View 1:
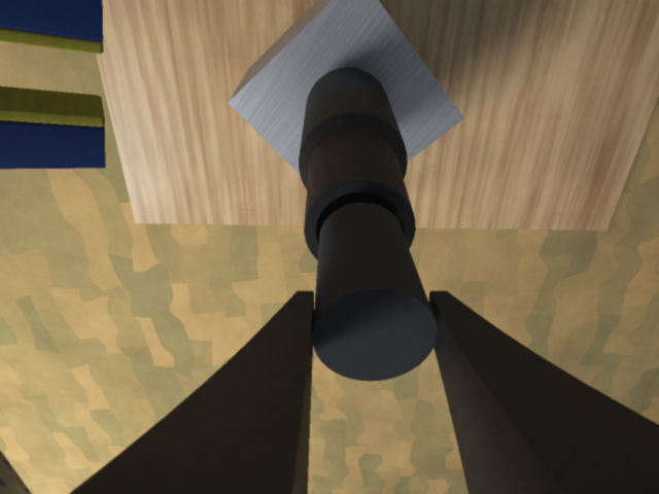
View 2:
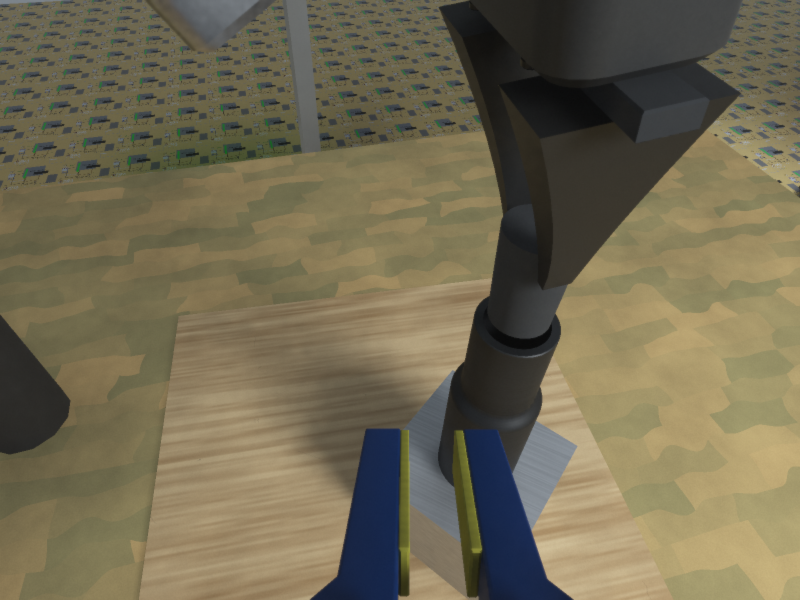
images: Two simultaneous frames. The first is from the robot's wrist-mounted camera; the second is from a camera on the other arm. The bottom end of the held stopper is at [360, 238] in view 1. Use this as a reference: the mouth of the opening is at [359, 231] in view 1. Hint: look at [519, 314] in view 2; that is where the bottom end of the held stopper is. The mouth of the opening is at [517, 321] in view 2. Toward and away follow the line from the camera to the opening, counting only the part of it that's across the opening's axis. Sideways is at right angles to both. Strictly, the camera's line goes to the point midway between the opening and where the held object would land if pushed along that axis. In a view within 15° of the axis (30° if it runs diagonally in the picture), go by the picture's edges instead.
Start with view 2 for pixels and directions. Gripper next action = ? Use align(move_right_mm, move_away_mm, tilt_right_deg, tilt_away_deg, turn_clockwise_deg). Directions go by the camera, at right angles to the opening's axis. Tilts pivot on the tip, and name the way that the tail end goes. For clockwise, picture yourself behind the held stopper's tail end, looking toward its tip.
align(0.3, 0.2, 1, -1, 0)
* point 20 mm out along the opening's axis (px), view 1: [363, 272]
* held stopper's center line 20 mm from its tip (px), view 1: [366, 281]
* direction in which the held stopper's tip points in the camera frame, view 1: [-0.02, -0.54, 0.84]
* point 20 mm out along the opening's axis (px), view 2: [528, 284]
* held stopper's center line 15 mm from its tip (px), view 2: [527, 285]
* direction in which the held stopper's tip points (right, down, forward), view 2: [-0.02, 0.70, 0.72]
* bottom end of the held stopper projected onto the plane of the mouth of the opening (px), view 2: [516, 322]
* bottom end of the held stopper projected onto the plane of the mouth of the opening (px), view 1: [359, 230]
